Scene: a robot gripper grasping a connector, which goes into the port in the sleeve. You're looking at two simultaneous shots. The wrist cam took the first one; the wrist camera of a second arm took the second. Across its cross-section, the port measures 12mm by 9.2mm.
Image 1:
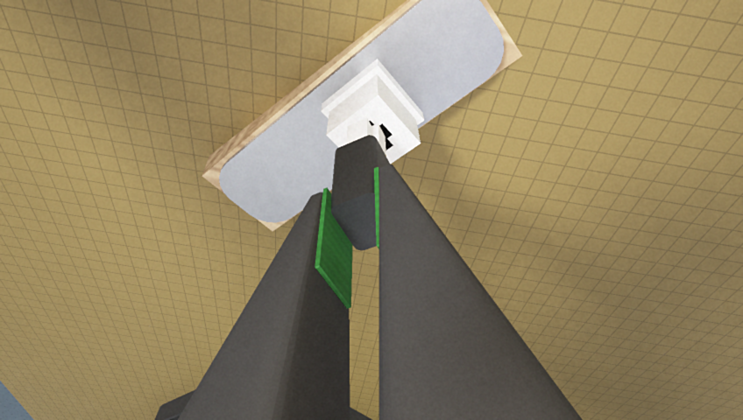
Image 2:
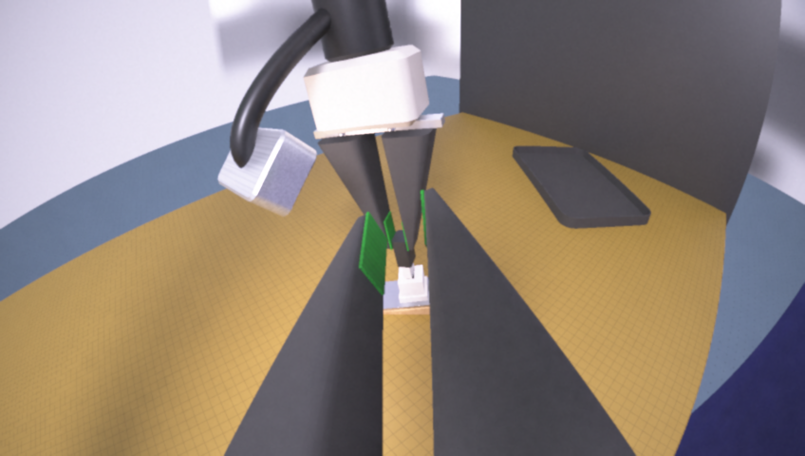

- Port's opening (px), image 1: (373, 139)
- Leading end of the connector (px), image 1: (365, 136)
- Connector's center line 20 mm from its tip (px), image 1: (365, 172)
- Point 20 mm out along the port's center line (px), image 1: (374, 174)
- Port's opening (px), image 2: (410, 274)
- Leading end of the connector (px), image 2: (409, 274)
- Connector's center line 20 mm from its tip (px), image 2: (405, 256)
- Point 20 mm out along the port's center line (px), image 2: (406, 257)
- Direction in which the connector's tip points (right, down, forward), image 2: [0.17, 0.82, 0.55]
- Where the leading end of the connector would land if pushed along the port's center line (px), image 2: (410, 277)
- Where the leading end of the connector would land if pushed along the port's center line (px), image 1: (365, 130)

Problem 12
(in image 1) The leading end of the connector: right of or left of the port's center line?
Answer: Left

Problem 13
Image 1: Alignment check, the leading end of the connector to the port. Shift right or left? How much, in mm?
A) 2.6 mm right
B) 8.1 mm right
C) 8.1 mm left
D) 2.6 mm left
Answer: A

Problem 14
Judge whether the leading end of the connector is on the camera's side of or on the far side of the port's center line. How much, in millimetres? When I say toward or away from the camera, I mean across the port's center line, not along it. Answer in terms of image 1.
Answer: Camera's side, 3.1 mm

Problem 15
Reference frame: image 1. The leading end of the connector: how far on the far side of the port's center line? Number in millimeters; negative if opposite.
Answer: -3.1

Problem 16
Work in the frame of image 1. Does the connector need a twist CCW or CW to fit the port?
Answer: It needs a 14° twist CCW.

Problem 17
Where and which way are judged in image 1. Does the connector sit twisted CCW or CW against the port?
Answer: It sits twisted 14° CW.
